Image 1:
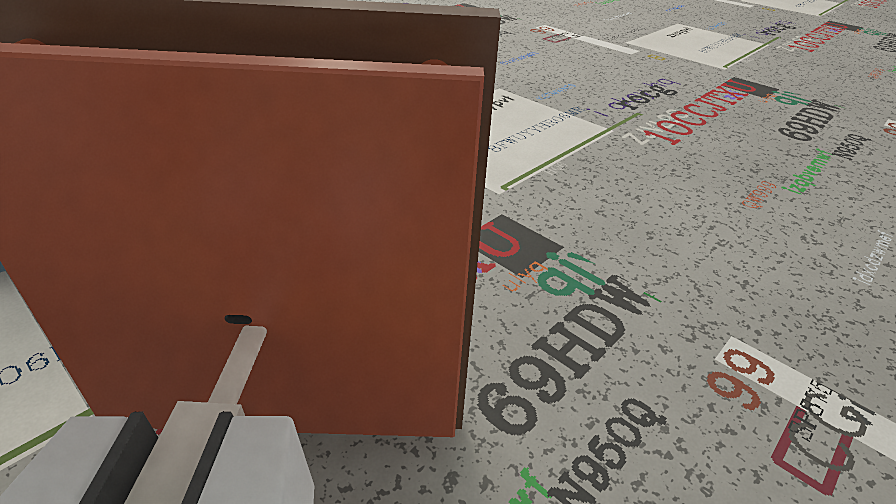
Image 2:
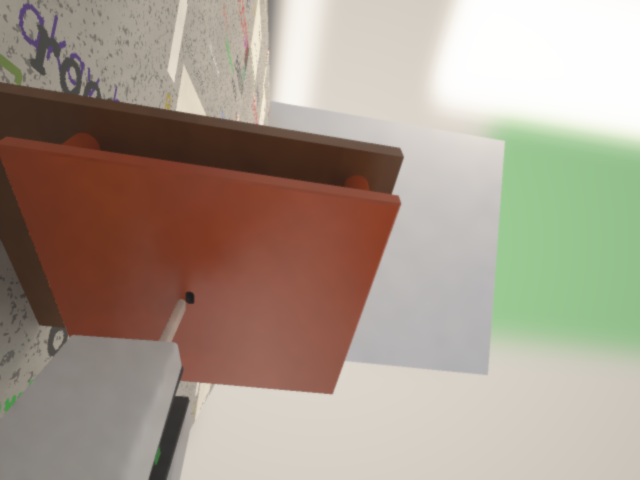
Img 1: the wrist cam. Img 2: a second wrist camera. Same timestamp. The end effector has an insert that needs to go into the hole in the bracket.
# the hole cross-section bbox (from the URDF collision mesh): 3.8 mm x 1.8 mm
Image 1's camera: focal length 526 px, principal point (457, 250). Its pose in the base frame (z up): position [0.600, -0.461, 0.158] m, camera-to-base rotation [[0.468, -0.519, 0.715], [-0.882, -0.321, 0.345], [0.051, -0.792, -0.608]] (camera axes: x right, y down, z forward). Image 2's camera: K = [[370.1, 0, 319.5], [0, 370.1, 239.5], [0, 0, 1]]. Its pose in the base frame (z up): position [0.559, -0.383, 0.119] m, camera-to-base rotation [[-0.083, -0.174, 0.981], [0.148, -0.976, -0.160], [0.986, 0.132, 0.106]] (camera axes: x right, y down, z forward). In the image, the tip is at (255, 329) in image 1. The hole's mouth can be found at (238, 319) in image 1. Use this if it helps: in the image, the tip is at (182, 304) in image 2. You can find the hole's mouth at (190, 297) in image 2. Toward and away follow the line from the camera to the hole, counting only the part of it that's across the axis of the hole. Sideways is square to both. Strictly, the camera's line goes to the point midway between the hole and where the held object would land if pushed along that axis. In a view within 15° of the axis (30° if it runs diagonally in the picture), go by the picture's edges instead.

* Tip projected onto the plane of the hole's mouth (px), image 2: (182, 304)
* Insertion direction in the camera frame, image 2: [0.00, -0.61, 0.79]
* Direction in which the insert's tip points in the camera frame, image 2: [0.03, -0.58, 0.82]
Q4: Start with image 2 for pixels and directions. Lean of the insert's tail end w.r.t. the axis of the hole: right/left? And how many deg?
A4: Left, 3°
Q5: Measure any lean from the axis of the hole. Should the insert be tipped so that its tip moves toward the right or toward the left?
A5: Its tip should move toward the left.
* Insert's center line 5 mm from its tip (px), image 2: (173, 323)
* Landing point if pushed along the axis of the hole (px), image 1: (255, 328)
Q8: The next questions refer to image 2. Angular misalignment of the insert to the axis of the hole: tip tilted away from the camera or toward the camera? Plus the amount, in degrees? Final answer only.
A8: Away, 1°
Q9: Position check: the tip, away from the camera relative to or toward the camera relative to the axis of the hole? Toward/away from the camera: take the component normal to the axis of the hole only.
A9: Away
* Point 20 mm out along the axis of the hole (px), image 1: (179, 446)
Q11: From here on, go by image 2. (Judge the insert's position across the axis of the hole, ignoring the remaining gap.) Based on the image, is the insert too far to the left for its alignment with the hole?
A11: Yes
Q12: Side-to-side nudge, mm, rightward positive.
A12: 1 mm
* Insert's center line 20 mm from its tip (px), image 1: (197, 460)
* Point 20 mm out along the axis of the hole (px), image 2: (156, 387)
